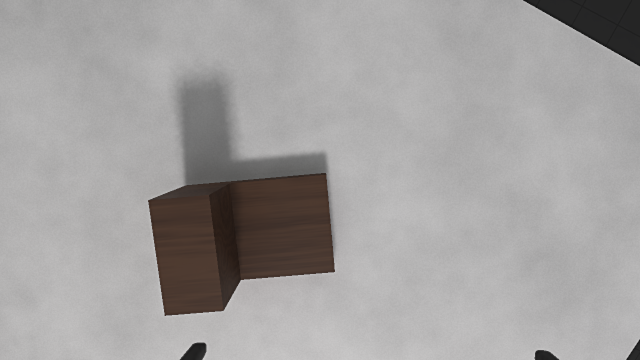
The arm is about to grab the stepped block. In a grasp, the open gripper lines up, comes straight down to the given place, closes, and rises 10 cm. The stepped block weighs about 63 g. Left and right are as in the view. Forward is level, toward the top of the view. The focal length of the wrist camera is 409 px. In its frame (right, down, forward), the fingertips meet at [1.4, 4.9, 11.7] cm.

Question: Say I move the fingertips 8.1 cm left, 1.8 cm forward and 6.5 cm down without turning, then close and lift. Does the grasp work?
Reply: No

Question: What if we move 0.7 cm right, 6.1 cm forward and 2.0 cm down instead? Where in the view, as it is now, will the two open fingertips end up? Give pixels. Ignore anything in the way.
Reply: [238, 134] and [536, 139]

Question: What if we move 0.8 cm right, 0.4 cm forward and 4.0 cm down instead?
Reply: [258, 283] and [504, 289]

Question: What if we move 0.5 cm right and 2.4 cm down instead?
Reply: [240, 310] and [512, 316]
